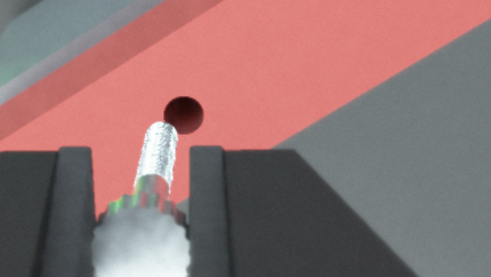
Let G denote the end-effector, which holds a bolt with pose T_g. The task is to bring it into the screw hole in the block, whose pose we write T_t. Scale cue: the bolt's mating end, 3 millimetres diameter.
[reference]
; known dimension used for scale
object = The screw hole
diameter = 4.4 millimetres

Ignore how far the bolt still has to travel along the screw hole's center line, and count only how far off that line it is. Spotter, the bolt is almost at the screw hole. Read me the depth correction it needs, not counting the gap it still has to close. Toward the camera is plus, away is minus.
-3 mm
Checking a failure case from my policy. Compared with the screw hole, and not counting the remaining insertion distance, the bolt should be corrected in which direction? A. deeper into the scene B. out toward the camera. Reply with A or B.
A
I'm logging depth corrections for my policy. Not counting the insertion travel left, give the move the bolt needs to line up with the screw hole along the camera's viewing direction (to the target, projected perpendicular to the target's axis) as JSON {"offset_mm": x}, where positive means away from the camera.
{"offset_mm": 3}
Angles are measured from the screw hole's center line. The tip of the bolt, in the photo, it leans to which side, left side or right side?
right
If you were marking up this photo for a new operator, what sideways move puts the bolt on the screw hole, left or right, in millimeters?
Right, 2 mm
